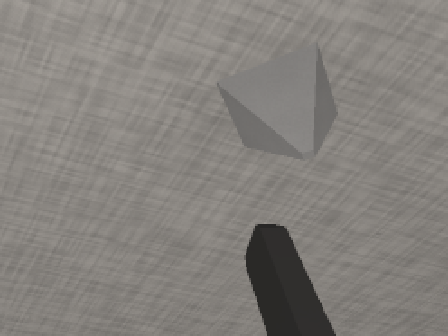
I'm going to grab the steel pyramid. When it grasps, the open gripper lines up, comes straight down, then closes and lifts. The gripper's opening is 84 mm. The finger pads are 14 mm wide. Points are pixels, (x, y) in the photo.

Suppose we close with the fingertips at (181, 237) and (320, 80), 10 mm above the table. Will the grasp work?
No.
